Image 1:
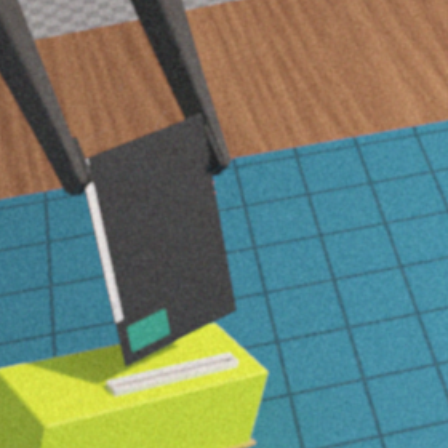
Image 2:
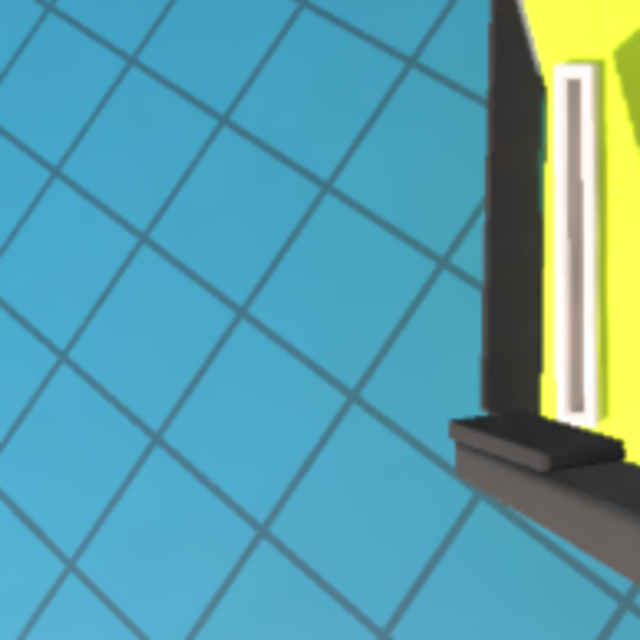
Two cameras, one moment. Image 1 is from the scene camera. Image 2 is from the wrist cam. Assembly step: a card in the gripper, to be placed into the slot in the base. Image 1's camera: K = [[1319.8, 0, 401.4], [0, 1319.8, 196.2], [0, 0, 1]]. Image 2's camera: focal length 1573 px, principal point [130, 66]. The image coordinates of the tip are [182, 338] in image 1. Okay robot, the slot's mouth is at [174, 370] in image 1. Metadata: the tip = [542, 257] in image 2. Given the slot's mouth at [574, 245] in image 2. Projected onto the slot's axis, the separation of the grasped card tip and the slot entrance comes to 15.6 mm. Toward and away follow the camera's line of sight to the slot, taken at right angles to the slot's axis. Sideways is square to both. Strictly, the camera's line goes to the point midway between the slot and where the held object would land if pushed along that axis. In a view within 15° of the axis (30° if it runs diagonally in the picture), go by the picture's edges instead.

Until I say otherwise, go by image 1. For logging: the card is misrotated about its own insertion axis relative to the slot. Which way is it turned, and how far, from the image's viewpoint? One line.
counterclockwise 2 degrees
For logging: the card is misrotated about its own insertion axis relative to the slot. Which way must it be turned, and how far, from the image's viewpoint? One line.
clockwise 2 degrees
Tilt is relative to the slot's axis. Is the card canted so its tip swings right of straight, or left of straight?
Right
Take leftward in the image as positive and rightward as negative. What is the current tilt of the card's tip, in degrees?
-22°
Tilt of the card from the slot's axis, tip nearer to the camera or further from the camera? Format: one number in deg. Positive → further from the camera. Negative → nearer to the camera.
-2
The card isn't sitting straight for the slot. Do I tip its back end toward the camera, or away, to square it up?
Toward
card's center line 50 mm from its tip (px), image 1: [159, 224]
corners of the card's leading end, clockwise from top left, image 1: [127, 365], [232, 311], [234, 312], [129, 366]
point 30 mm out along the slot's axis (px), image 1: [189, 307]
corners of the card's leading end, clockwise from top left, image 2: [542, 98], [547, 98], [542, 423], [536, 423]
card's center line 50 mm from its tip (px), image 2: [516, 206]
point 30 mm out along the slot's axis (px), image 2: [509, 268]
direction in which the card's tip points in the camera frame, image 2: [0.31, 0.24, 0.92]
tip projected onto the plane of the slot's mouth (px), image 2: [574, 245]
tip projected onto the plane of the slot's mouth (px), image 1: [174, 370]
